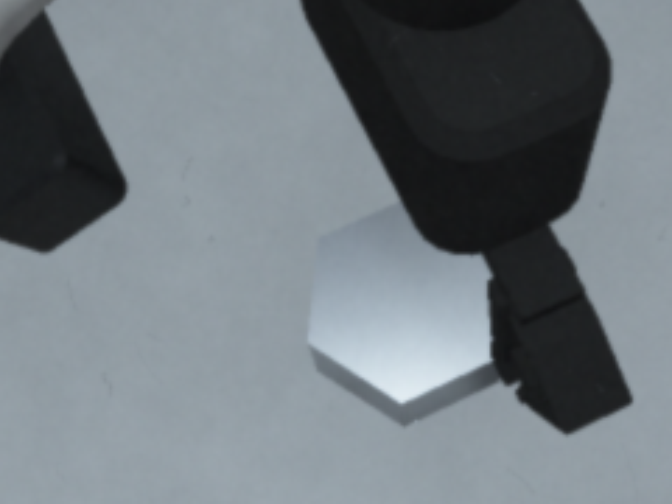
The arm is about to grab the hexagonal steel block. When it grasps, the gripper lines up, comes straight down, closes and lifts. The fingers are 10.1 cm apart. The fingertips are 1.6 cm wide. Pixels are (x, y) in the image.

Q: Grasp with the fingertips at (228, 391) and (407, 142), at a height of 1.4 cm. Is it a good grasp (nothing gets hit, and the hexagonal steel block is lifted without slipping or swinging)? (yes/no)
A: no
